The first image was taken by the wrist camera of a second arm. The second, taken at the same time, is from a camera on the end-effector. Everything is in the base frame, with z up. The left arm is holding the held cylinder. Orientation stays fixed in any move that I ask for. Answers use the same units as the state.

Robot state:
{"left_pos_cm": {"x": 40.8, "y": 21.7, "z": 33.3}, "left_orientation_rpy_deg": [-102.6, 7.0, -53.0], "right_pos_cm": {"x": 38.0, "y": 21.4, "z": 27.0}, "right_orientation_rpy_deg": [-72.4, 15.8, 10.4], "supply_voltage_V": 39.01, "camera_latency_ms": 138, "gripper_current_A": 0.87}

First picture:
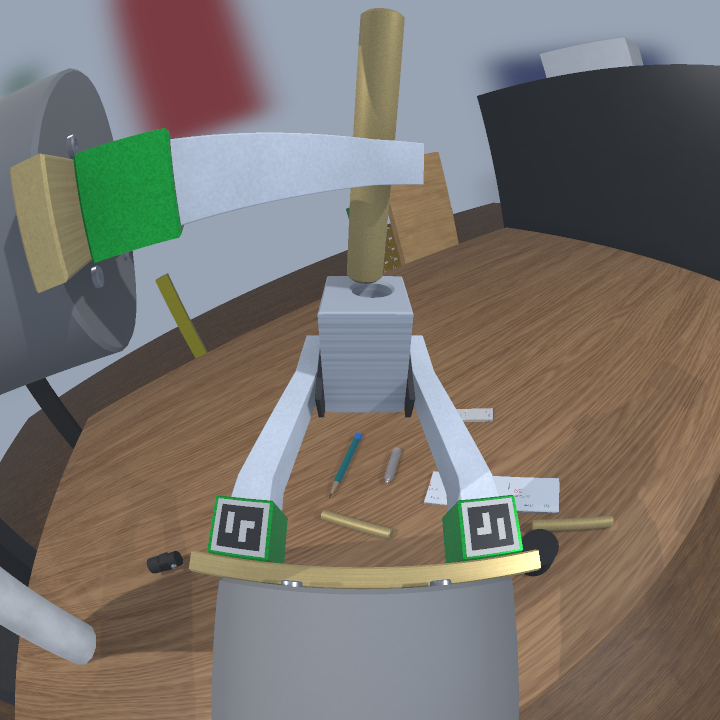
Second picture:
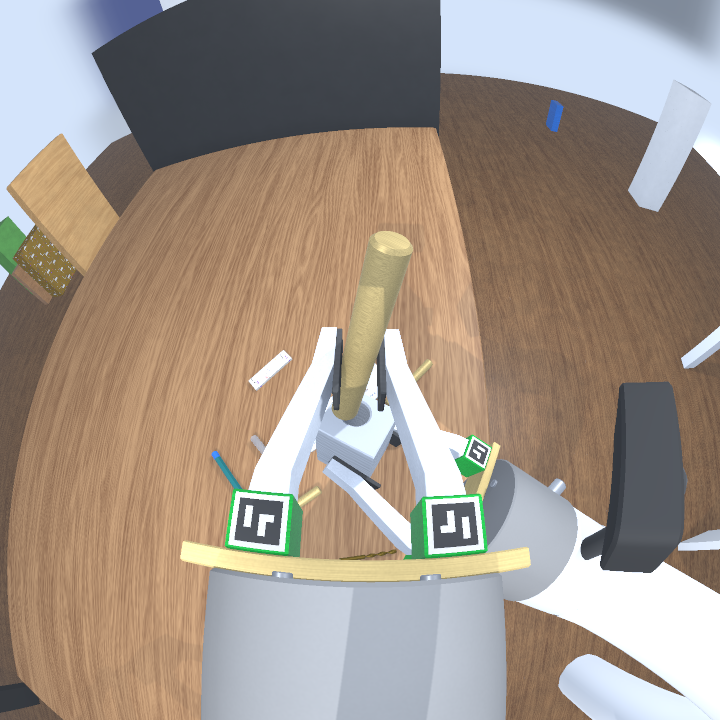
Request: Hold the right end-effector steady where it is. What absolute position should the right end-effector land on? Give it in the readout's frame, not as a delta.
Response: {"x": 38.0, "y": 21.4, "z": 27.0}
